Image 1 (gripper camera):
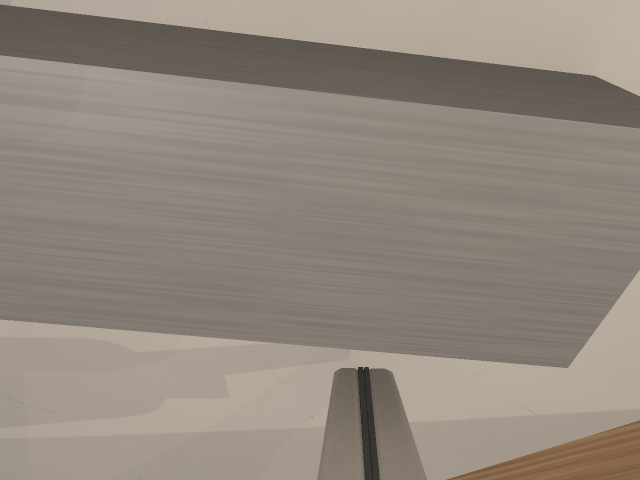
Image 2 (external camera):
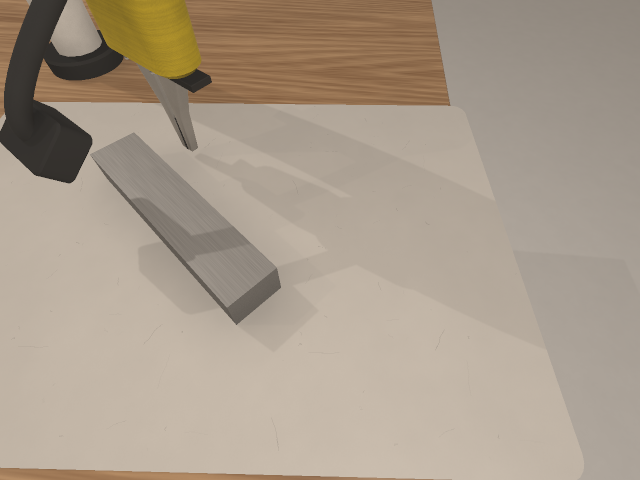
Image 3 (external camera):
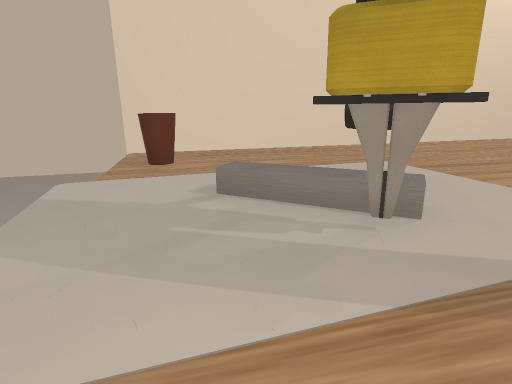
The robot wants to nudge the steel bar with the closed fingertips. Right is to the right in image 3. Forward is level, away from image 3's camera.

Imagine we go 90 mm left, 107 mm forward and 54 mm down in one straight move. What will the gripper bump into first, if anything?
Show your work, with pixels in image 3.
Path of the gripper's tip: (380, 216) to (264, 230)
Height above the table: 10 mm to -45 mm
After 27 mm, a finger hits the table at (351, 218).
Answer: The table
